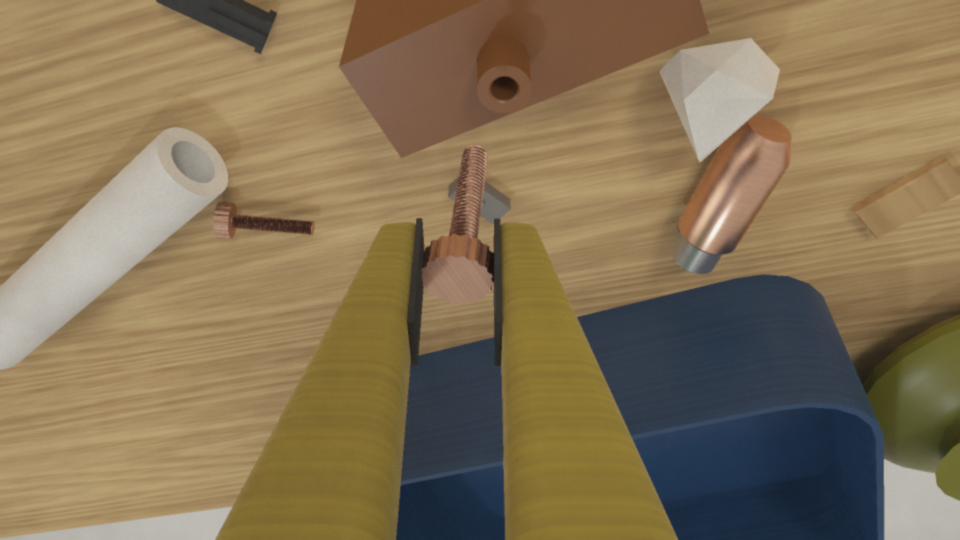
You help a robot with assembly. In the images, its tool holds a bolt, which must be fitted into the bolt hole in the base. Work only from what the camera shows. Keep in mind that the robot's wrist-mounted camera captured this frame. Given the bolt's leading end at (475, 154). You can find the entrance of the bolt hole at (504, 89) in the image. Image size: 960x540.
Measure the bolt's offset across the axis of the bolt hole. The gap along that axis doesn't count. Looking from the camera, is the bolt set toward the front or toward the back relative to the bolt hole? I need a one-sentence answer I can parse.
It is set toward the back.
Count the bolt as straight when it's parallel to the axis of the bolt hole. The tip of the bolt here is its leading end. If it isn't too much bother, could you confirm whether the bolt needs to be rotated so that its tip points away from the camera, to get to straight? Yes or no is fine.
Yes
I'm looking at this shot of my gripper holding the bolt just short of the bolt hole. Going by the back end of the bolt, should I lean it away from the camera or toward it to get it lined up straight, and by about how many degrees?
Toward the camera, 4°
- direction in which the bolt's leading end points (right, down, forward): [0.09, -0.76, 0.65]
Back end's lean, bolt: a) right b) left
b
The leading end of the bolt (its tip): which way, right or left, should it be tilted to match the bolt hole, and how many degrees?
Left, 5°
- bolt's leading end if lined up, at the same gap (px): (506, 144)
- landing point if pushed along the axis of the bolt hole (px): (476, 99)
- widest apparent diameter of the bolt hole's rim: 27 px
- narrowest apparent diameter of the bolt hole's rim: 24 px
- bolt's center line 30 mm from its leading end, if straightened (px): (474, 266)
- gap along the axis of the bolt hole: 1.89 cm
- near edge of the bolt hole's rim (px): (504, 77)
